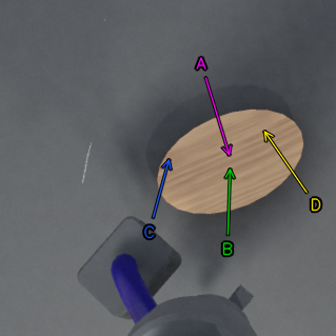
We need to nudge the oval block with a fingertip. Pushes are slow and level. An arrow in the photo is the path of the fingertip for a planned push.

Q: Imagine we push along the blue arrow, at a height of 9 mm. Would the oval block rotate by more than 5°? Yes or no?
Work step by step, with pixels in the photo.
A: The push goes from (153, 217) to (168, 160).
In the photo, it goes mostly up.
The center of mass is at (230, 161).
The push's line passes left of the center of mass.
Pushing up, left of the center of mass, turns it clockwise.
Answer: Yes
